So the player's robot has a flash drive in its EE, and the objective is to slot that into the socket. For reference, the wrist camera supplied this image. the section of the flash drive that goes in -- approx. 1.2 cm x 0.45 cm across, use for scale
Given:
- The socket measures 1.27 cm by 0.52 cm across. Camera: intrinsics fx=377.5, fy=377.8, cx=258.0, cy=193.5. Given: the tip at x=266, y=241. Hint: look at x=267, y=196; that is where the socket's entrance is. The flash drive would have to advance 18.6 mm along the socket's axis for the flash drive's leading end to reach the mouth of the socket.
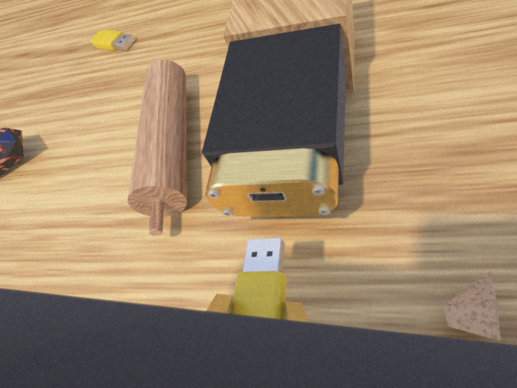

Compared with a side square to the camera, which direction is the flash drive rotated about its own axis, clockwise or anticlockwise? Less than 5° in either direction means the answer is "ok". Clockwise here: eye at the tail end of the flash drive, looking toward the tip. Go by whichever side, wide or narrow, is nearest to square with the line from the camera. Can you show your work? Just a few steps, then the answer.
Across its tip, its midline runs from x=249, y=242 to x=283, y=240
Square to the camera, that would run from x=248, y=238 to x=284, y=243
So it's rolled about 23° anticlockwise
Final answer: anticlockwise
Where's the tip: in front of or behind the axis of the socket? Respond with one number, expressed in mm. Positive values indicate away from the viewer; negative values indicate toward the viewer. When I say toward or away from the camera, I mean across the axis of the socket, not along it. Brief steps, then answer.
Tip at x=266, y=241, socket at x=267, y=196
Gap along the axis ≈ 18.6 mm
Pushed straight in, it lands at x=272, y=193
Its miss has a component of 4.3 px toward the viewer
Scale that way ≈ 1.37 px/mm
Offset = 4.3 / 1.37 = 3.1 mm
Final answer: -3.1
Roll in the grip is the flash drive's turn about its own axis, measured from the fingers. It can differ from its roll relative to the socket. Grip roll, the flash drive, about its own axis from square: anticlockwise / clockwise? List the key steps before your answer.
Across its tip, its midline runs from x=249, y=242 to x=283, y=240
Square in the fingers, that would run from x=248, y=238 to x=284, y=243
So it's rolled about 22° anticlockwise
Final answer: anticlockwise
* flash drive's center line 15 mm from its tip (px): x=260, y=284
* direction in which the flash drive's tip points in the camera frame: [0.12, -0.84, 0.54]
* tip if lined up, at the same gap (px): x=260, y=244
